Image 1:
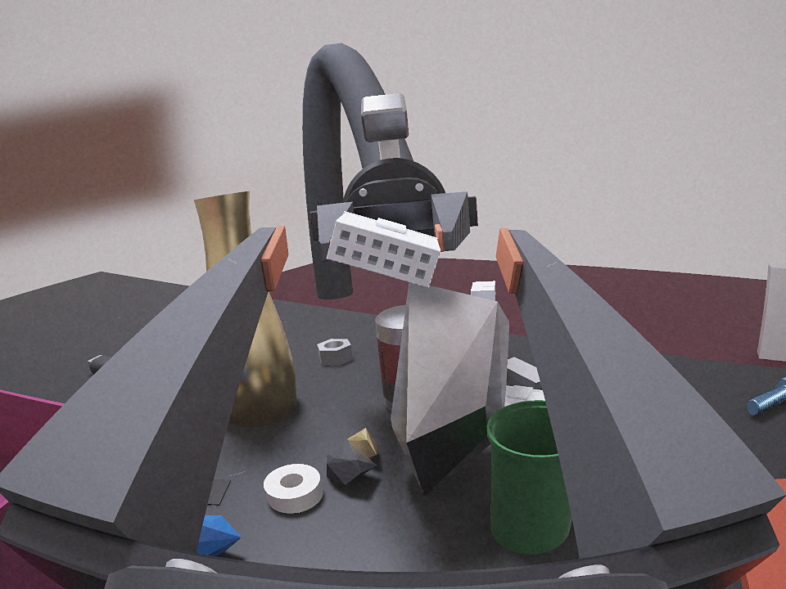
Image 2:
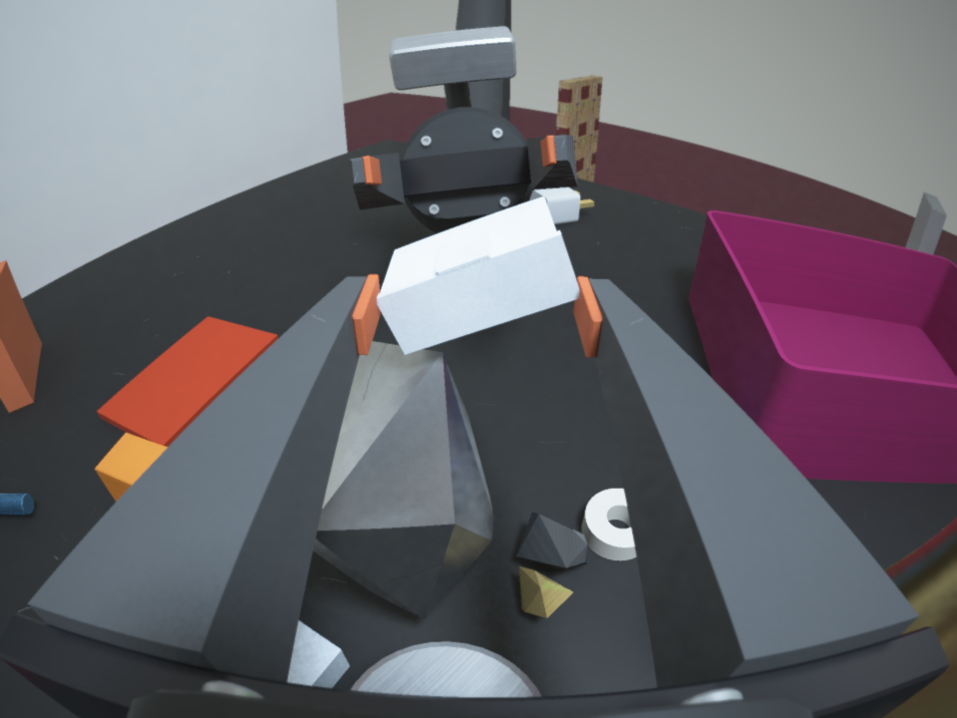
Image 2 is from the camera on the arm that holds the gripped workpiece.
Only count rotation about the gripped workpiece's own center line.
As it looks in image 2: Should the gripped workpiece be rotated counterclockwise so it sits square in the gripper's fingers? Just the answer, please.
no
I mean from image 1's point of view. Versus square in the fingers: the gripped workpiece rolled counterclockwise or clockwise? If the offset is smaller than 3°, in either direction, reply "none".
clockwise
